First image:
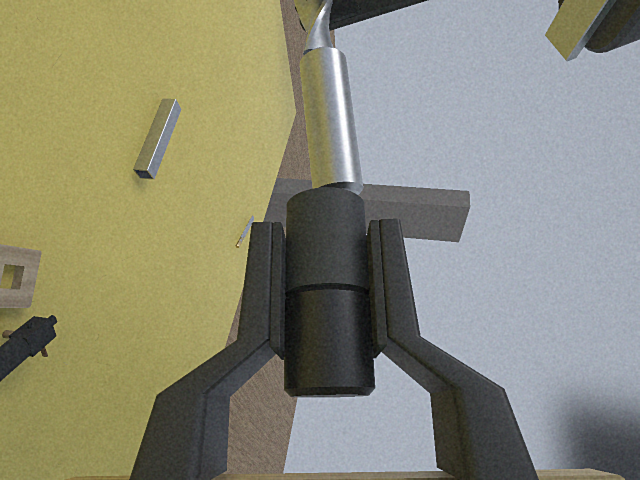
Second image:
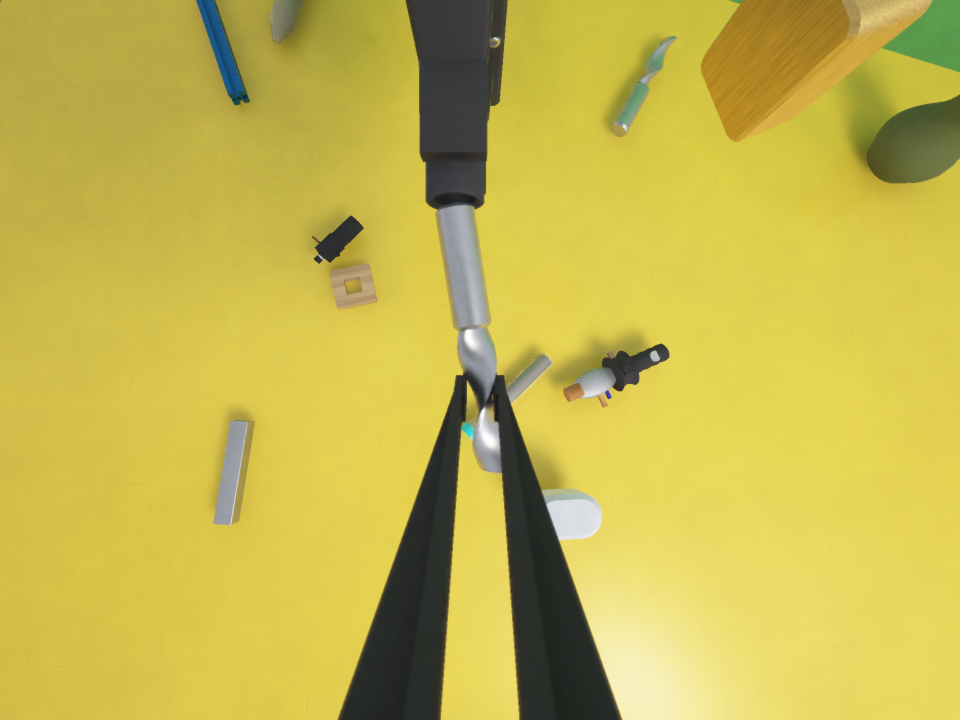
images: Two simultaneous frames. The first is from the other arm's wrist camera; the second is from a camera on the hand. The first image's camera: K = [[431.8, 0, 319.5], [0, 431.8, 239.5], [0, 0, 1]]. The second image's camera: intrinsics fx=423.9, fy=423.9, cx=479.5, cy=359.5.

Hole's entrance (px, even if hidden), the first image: (325, 205)
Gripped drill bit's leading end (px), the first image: (338, 195)
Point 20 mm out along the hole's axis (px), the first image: (323, 137)
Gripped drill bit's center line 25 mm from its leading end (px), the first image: (328, 106)
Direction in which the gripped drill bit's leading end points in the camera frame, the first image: [0.10, 0.97, -0.22]
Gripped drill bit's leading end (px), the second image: (454, 207)
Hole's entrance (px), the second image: (455, 202)
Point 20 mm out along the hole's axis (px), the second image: (455, 264)
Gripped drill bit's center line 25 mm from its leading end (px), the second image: (466, 285)
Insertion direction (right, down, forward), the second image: [0.00, -1.00, -0.01]
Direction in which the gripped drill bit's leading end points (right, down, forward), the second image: [-0.15, -0.98, -0.10]
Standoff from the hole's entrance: 2.6 mm
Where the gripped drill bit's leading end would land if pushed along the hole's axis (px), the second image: (454, 199)
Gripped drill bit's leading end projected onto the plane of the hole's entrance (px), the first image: (339, 205)
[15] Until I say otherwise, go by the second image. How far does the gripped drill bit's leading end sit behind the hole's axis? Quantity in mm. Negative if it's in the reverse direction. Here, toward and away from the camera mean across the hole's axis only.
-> -3.4
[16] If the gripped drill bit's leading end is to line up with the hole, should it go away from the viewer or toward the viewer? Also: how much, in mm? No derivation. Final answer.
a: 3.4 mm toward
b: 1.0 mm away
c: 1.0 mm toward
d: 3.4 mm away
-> d
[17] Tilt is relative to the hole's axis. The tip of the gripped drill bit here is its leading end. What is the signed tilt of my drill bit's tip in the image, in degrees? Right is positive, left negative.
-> -9°
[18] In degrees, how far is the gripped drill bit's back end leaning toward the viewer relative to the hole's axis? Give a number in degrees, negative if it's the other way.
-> -4
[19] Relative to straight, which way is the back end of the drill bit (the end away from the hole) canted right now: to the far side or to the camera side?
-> Far side
